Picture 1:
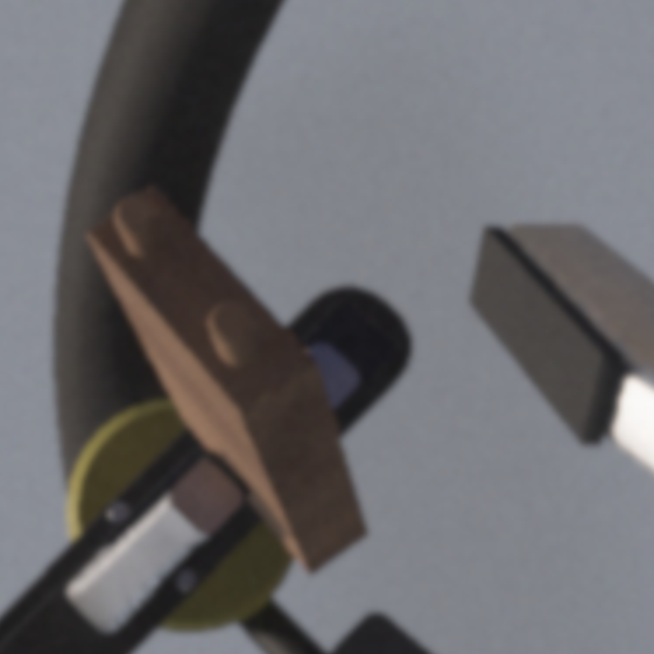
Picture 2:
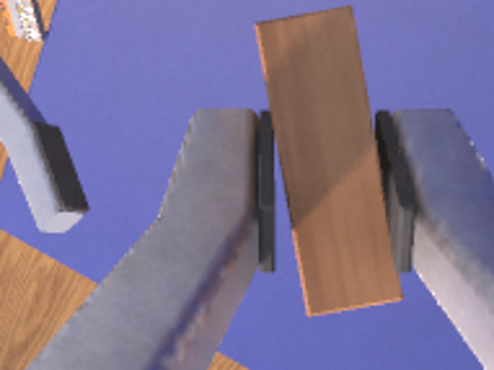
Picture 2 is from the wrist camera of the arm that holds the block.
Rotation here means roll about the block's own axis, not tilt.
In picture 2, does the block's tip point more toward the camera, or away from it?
Away
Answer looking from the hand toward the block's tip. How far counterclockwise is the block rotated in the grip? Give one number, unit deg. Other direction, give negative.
10
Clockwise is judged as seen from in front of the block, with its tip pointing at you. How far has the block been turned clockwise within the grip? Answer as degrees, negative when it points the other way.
10
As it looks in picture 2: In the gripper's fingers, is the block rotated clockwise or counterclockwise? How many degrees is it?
10° counterclockwise
